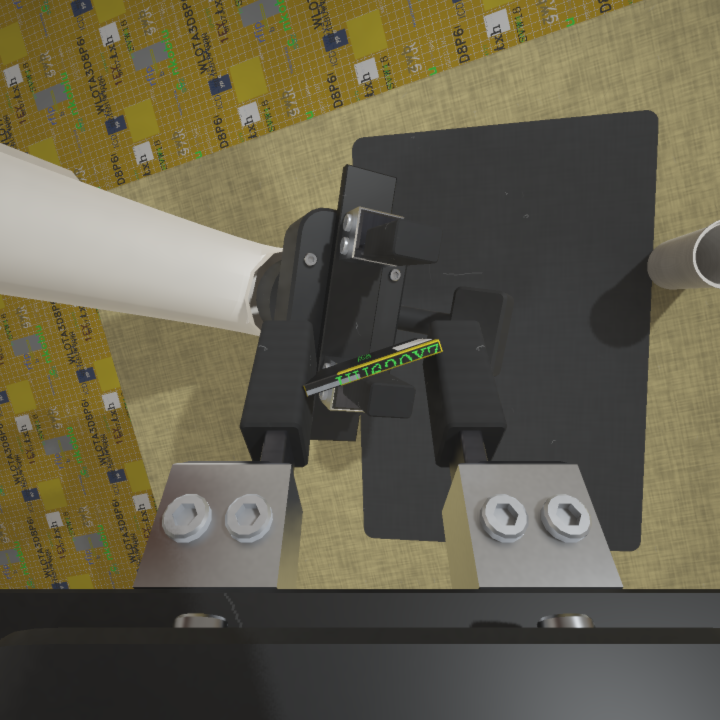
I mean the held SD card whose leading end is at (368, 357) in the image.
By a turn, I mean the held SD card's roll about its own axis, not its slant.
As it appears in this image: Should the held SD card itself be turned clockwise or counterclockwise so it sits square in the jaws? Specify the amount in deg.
19° clockwise
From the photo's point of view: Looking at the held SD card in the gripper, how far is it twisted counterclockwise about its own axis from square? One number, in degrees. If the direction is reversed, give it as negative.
19
